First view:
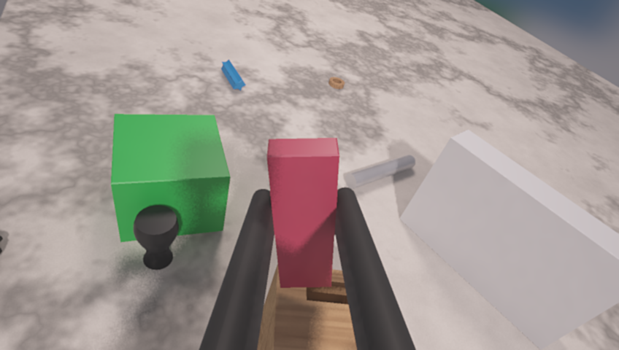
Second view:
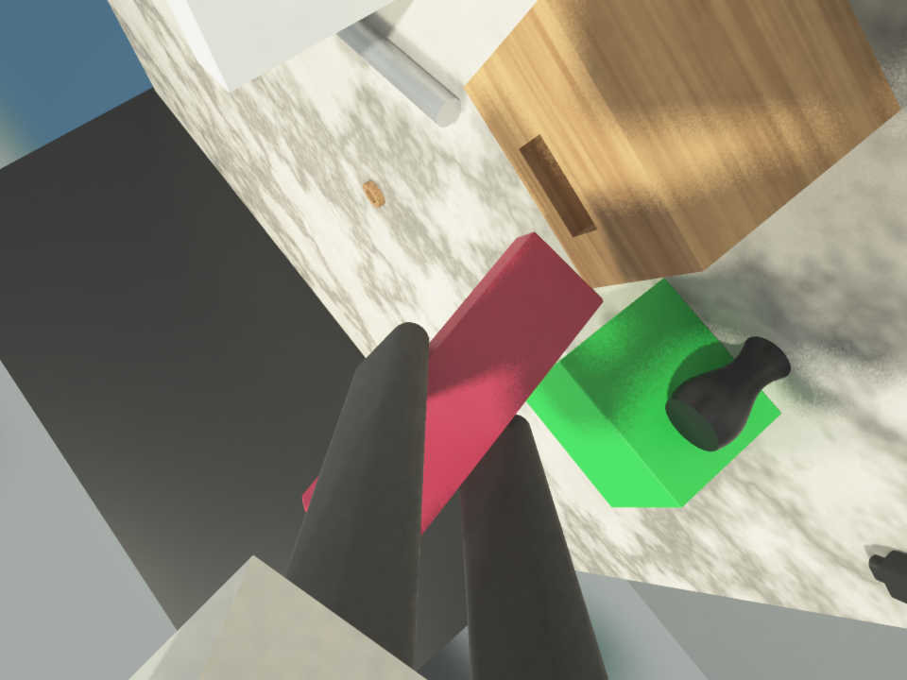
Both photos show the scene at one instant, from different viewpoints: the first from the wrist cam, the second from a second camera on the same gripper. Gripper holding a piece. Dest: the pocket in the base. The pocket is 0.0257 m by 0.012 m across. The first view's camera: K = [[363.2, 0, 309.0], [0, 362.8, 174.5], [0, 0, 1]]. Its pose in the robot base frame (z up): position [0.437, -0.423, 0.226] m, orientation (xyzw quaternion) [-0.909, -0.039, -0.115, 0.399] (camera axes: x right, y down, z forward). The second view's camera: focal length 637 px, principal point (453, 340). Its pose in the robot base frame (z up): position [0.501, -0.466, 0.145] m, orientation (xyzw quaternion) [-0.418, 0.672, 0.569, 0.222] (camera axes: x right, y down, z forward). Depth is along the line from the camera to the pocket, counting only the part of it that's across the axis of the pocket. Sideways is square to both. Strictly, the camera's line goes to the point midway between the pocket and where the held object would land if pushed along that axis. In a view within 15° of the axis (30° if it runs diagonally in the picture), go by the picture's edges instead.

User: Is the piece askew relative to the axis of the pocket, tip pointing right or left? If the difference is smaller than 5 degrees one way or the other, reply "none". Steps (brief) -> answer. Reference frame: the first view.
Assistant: Tip at (305, 278)
50 mm back along its center line: (304, 205)
If it were straight, that would be at (335, 210)
The difference has a component of 29.8 px left
At about 2.58 px/mm, that's 29.8 / 2.58 = 11.6 mm
Its back end leans asin(11.6 / 50) = 13° that way, so its tip points right
Answer: Right
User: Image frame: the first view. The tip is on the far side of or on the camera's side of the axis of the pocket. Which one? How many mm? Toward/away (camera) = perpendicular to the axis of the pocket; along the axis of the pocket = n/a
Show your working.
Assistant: The first view: tip at (305, 278), pocket at (330, 291)
The second view: tip at (560, 267), pocket at (557, 188)
Let g be the gap along the axis, d the offset away from the first view's camera, and s the offset to the right in the first view
s ≈ -13.8 mm
In the first view it looks -1.0 mm out along the axis: 0.56 g + 0.83 d + 0.05 s = -1.0
In the second view it looks 9.5 mm out along the axis: 0.87 g + 0.43 d - 0.25 s = 9.5
Solving: g = 10.7 mm, d = -7.6 mm
Answer: 7.6 mm to the camera's side
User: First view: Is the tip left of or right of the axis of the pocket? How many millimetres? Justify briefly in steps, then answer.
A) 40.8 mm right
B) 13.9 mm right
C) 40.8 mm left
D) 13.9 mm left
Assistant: Tip at (305, 278), pocket at (330, 291)
Gap along the axis ≈ 10.7 mm
Pushed straight in, it lands at (300, 290)
Its miss has a component of 28.0 px left
Scale that way ≈ 2.02 px/mm
Offset = 28.0 / 2.02 = 13.9 mm
Answer: D
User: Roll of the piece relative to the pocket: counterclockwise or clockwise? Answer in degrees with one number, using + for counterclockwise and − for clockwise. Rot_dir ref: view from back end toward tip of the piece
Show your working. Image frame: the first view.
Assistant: Across its tip, its midline runs from (281, 279) to (329, 278)
Matched to the pocket, that would run from (281, 279) to (329, 278)
So it's rolled about 0°
Answer: 0
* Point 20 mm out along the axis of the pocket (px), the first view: (342, 270)
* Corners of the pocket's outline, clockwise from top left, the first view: (306, 278), (353, 283), (356, 305), (306, 300)
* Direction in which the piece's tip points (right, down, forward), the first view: [0.00, 0.75, 0.66]
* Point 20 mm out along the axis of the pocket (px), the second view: (493, 233)
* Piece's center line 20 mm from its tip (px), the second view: (509, 331)
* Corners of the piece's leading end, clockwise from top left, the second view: (520, 237), (535, 232), (602, 298), (583, 299)
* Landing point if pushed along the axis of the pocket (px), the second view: (593, 243)
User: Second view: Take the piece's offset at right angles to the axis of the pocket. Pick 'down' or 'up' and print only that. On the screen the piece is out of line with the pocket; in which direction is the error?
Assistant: down
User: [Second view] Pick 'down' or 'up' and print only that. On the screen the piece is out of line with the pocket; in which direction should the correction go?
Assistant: up
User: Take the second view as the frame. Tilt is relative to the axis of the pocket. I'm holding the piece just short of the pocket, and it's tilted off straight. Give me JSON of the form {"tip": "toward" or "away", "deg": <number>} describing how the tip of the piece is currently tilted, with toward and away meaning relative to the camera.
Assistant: {"tip": "toward", "deg": 4}
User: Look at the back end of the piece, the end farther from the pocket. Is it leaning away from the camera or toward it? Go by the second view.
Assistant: Away
